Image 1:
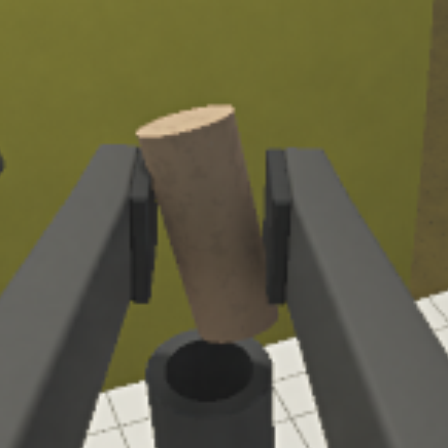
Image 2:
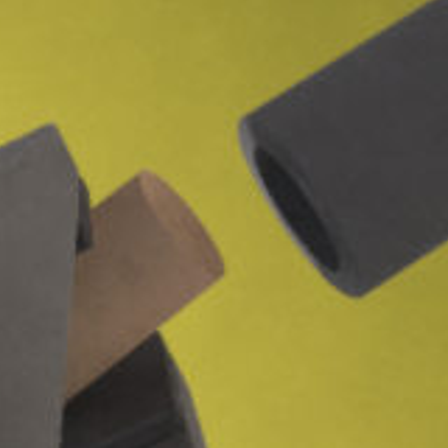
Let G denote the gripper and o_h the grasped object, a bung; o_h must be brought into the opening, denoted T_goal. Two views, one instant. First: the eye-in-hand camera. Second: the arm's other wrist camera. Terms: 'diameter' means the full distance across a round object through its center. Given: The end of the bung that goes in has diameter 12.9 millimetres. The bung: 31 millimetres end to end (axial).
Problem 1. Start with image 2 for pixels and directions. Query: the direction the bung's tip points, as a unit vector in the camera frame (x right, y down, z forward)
[0.75, -0.63, -0.21]
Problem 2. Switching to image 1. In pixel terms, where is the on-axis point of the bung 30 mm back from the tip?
(186, 128)
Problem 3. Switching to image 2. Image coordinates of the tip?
(182, 222)
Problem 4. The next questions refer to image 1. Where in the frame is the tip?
(238, 323)
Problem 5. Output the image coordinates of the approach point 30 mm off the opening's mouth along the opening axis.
(197, 212)
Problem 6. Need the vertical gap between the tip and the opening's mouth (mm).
9.8 mm
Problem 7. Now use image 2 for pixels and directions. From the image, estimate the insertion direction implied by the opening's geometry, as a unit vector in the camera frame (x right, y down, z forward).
[0.85, -0.51, 0.12]
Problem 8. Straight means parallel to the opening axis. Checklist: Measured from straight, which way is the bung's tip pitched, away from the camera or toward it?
The tip is pitched 21° toward the camera.
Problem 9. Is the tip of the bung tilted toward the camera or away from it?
toward
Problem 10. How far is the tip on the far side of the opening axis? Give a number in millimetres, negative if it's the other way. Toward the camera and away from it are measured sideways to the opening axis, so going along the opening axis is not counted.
-1.9
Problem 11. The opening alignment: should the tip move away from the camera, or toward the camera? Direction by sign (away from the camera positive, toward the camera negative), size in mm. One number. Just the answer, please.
1.9
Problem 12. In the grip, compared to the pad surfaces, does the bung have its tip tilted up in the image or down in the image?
up
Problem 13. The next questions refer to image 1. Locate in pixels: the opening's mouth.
(209, 369)
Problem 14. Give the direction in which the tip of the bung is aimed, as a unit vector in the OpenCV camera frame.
[0.25, 0.93, 0.29]
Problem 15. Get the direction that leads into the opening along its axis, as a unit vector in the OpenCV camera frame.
[0.05, 0.81, 0.58]
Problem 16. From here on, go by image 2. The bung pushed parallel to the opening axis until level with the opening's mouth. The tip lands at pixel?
(271, 166)
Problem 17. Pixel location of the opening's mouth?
(294, 209)
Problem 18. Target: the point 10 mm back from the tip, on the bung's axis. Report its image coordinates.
(100, 286)
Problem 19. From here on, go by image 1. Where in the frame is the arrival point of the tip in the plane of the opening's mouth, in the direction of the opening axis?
(240, 369)
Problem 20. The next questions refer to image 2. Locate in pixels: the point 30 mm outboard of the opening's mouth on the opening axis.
(18, 385)
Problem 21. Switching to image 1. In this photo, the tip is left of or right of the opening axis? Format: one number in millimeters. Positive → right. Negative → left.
4.8
